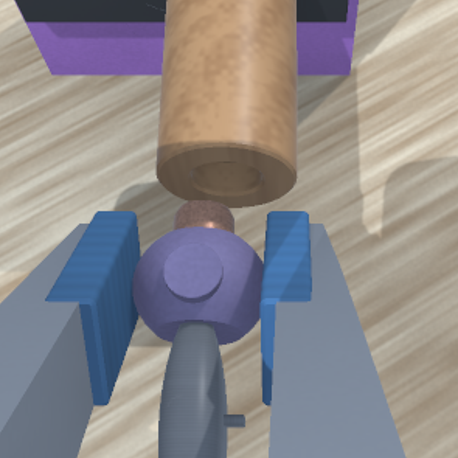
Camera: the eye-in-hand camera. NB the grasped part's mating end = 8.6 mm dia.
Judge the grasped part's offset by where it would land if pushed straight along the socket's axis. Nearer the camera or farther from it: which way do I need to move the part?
Nearer the camera.

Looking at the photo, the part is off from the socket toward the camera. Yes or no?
No

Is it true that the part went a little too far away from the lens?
Yes

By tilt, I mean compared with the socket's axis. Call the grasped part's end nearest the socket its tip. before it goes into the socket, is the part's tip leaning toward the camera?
no

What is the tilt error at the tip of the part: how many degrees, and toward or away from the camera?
2° away from the camera

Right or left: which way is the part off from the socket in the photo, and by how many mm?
Left, 3 mm

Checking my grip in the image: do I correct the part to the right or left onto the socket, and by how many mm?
Right, 3 mm
